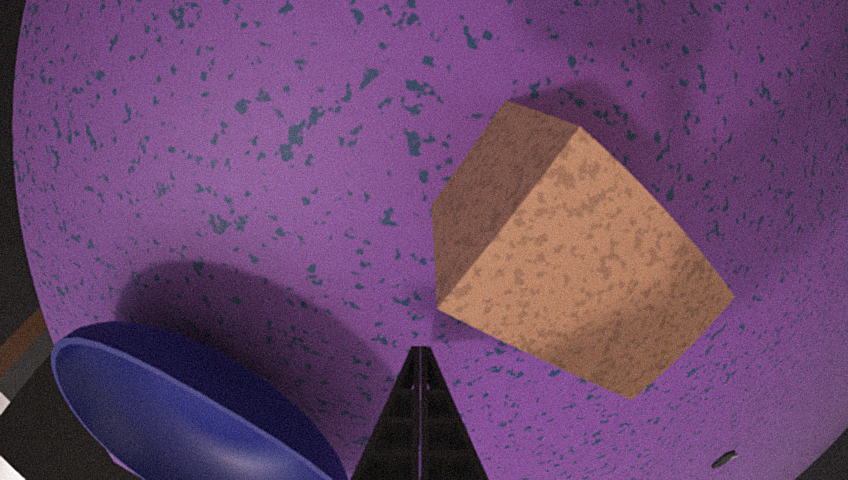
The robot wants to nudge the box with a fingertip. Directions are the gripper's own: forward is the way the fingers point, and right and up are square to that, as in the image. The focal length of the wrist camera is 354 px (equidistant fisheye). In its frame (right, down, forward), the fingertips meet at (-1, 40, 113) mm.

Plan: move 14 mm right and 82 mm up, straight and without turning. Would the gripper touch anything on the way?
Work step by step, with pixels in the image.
Path of the gripper's tip: (420, 360) to (483, 93)
Height above the table: 14 mm to 14 mm
After 31 mm, a finger hits the box at (511, 345).
Answer: Yes
